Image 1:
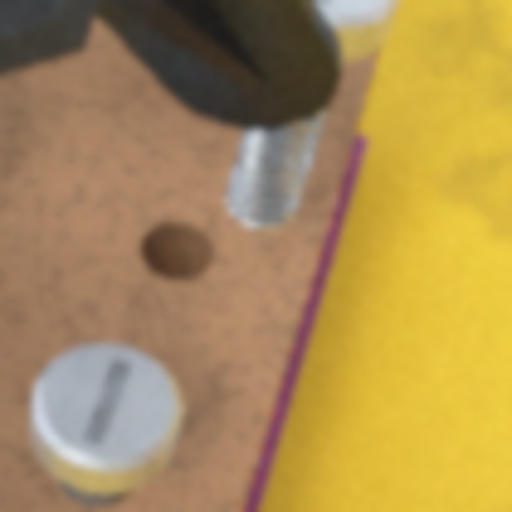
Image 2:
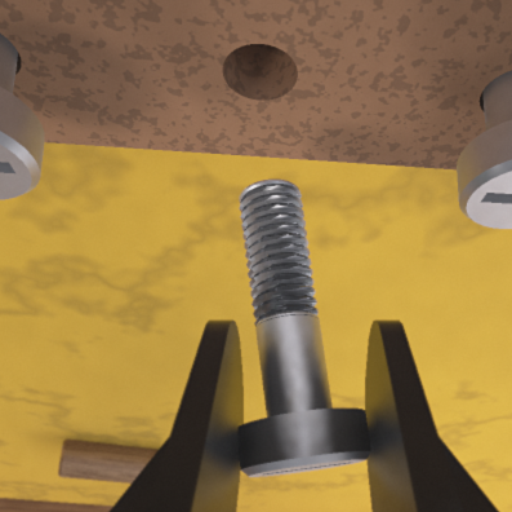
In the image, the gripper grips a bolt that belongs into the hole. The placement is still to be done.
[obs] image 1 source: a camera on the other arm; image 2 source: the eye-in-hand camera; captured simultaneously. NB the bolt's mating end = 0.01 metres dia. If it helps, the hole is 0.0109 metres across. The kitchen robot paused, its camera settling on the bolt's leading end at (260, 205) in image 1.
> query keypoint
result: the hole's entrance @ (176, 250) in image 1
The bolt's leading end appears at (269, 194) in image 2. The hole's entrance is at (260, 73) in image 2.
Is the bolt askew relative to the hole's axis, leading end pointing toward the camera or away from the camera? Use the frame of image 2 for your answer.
toward

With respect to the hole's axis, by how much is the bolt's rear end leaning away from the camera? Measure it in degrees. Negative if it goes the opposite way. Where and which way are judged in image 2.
2

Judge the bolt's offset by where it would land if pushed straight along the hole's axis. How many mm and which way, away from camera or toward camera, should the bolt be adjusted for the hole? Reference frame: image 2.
10.2 mm toward the camera.

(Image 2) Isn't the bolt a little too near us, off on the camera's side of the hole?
No

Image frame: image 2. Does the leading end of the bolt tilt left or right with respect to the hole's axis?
left

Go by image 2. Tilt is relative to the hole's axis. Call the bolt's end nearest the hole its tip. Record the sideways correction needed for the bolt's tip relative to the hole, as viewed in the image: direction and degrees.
Right, 8°
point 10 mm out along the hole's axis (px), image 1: (184, 209)
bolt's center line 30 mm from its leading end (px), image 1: (306, 48)
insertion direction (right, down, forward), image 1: [-0.10, 0.65, 0.76]
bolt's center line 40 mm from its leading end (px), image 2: (304, 448)
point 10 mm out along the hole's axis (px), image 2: (259, 134)
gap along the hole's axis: 13.2 mm
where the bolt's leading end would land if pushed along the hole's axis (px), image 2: (270, 121)
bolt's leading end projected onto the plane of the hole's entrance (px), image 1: (247, 260)
